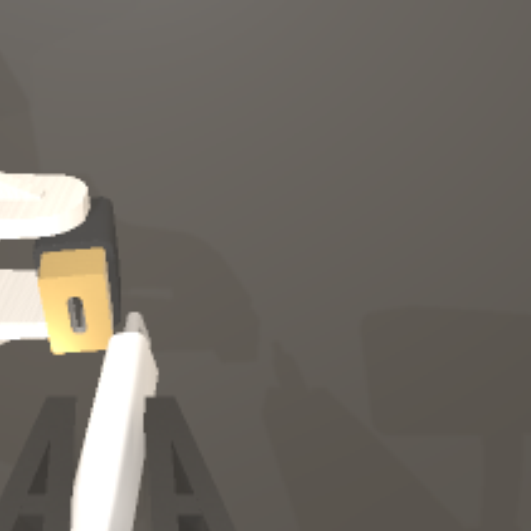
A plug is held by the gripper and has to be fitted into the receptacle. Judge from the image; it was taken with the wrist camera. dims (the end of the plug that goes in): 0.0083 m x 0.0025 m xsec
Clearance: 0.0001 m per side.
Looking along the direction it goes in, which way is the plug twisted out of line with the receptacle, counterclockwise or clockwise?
It's twisted 12° counterclockwise out of line.
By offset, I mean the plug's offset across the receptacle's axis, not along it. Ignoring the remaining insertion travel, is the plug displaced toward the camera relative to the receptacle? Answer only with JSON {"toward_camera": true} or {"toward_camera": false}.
{"toward_camera": false}
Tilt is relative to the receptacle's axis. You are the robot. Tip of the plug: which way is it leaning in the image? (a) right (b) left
a
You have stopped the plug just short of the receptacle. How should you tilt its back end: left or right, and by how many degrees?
Right, 9°
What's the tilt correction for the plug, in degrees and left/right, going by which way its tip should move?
9° left
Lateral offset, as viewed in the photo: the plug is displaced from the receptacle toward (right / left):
Right
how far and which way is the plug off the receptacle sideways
11.0 mm right
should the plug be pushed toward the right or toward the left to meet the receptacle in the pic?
toward the left
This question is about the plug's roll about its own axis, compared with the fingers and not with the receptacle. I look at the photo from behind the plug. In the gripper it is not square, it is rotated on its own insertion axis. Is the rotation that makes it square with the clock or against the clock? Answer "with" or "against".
with
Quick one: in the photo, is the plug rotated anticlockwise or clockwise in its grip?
It's rotated anticlockwise in its grip.
